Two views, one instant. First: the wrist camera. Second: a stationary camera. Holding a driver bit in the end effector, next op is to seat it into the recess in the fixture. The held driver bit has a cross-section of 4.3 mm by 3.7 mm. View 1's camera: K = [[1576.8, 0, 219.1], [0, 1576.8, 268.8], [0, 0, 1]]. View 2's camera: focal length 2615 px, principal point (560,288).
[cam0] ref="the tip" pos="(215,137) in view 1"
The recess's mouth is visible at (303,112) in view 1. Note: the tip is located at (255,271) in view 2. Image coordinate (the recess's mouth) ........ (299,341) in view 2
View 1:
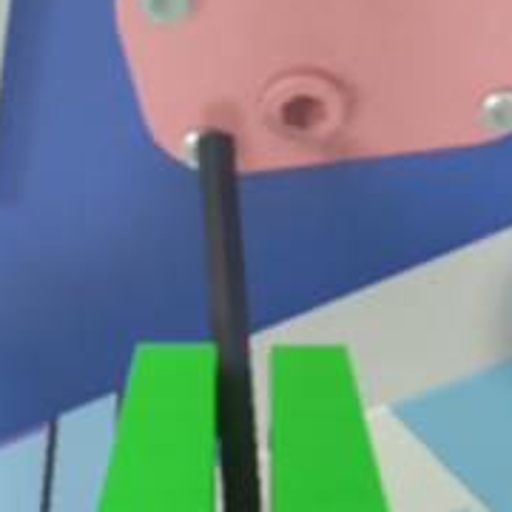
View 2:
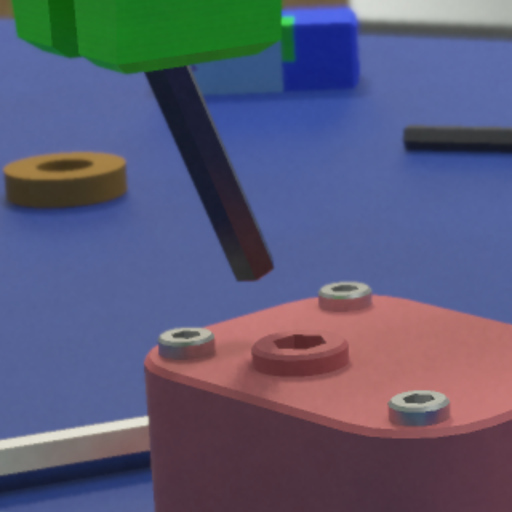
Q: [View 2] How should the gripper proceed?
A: Tilt the driver bit's tail end 17 degrees right and 16 degrees away from the camera, pivoting on its tip. Roll it 10 degrees counterclockwise, as seen from its tail end. Shift the driver bit 4 mm right and 8 mm towards the camera. Then slide it straight in.
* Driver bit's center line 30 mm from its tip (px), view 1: (236,434)
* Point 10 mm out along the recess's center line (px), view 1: (306,182)
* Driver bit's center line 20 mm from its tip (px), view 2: (177,92)
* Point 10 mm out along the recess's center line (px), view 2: (293,236)
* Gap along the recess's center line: 5 mm
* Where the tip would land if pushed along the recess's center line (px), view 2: (258,319)
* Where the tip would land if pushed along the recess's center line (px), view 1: (215,105)
